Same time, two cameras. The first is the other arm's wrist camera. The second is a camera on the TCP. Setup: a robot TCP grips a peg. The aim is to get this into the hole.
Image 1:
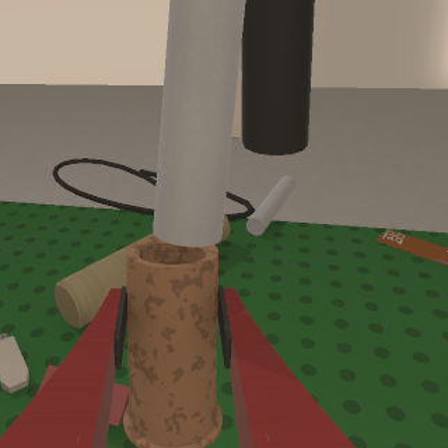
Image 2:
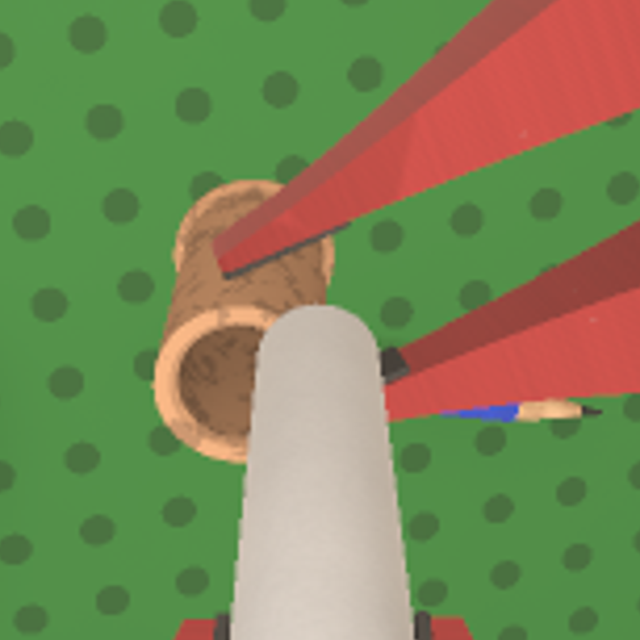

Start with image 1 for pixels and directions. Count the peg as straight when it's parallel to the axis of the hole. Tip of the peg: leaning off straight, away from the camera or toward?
Away
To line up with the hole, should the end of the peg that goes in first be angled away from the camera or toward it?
toward
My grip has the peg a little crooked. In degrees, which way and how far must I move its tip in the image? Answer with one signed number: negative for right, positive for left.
-5°
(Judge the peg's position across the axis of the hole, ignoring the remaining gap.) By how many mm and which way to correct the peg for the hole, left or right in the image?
3 mm left
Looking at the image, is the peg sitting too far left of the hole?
No
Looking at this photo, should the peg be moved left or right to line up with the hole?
It should be moved left.
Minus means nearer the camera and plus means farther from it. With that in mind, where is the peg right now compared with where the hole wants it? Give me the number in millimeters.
-12 mm
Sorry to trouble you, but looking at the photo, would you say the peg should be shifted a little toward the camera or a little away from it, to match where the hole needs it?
away
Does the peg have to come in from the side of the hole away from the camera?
No
